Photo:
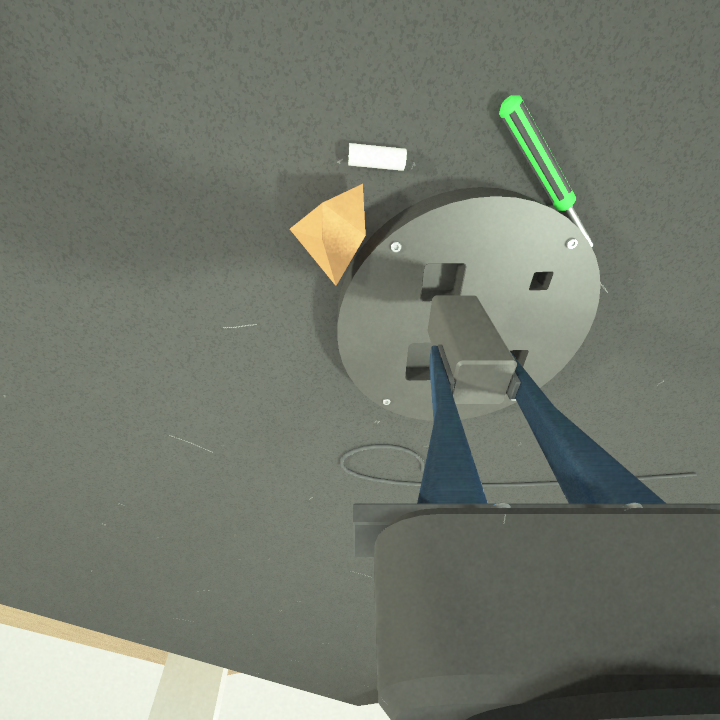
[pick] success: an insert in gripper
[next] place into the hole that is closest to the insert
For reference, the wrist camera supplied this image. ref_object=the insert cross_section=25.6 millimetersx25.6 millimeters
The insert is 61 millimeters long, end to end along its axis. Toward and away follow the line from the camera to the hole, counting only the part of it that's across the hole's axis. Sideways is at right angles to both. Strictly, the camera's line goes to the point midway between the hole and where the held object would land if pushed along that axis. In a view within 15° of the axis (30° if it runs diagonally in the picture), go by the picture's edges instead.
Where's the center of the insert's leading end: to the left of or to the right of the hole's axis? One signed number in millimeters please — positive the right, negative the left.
-4.0
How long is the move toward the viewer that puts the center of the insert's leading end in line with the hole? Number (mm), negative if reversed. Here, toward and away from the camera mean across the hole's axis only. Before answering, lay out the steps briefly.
Tip at (451, 314), hole at (442, 283)
Gap along the axis ≈ 31.2 mm
Pushed straight in, it lands at (439, 290)
Its miss has a component of 4.4 px away from the viewer
Scale that way ≈ 1.34 px/mm
Offset = 4.4 / 1.34 = 3.3 mm
Answer: 3.3
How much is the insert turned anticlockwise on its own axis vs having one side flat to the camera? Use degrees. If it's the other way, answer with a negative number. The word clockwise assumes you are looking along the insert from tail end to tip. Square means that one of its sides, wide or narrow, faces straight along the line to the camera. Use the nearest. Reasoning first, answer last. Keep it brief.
Across its tip, its midline runs from (431, 314) to (471, 314)
Square to the camera, that would run from (432, 322) to (470, 305)
So it's rolled about 28° clockwise
Answer: -28
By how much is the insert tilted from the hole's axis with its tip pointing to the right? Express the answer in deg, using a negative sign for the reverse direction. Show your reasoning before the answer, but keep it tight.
Tip at (451, 314)
50 mm back along its center line: (474, 369)
If it were straight, that would be at (479, 368)
The difference has a component of 3.9 px to the left
At about 2.25 px/mm, that's 3.9 / 2.25 = 1.7 mm
Its tail end leans asin(1.7 / 50) = 2° that way, so its tip points to the right
Answer: 2
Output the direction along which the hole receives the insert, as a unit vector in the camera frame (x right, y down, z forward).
[-0.04, -0.60, 0.80]
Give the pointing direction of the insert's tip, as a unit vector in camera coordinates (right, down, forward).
[0.00, -0.60, 0.80]
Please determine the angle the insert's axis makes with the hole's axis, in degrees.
2°
